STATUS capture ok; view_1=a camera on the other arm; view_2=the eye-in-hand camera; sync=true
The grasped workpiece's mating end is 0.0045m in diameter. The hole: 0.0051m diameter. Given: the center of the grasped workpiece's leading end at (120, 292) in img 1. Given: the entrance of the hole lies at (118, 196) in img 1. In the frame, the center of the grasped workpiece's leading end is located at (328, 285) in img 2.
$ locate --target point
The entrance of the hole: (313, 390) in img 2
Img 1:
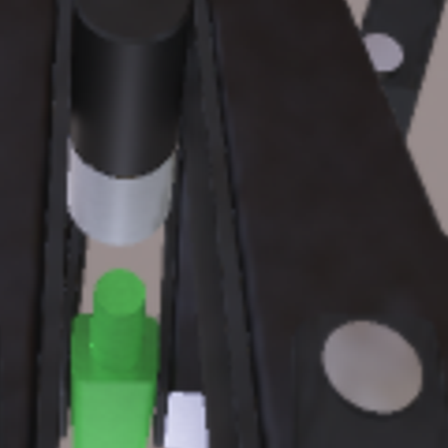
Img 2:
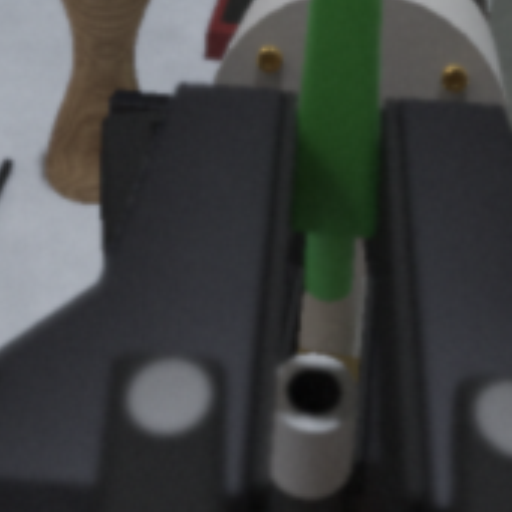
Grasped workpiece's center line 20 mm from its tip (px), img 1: (108, 429)
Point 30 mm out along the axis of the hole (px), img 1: (105, 383)
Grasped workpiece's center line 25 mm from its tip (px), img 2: (344, 37)
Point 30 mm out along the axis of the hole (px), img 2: (332, 124)
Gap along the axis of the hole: 11.2 mm
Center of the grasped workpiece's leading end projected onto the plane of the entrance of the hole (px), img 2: (321, 377)
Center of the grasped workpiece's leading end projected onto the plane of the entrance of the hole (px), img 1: (126, 215)
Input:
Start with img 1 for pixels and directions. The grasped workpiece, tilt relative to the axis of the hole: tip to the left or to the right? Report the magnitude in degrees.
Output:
0°
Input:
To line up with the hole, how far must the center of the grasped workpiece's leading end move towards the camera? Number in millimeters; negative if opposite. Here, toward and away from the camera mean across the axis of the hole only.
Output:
-1.6
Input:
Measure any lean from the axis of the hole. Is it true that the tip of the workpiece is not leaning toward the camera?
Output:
Yes
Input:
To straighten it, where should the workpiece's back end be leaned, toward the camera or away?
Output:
It should be leaned away from the camera.
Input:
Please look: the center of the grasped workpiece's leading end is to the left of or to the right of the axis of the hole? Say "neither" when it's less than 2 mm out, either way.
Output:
neither
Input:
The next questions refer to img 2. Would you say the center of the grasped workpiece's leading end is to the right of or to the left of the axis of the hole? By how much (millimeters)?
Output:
Right, 0.7 mm
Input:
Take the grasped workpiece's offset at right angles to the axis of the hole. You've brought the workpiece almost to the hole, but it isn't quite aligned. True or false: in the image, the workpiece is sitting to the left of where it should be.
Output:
False
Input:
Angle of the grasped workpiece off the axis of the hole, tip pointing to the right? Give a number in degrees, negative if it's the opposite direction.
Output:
0
